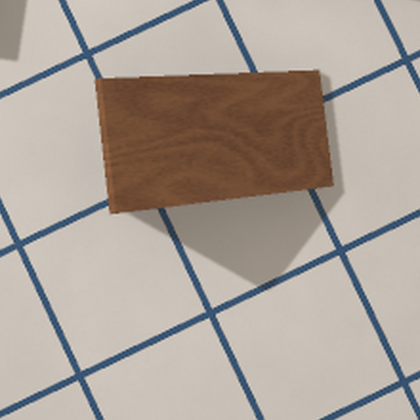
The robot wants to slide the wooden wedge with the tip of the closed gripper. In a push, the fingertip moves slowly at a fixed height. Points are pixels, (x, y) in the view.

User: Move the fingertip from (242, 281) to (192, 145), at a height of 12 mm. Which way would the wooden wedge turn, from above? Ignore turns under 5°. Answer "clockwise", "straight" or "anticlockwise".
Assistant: straight
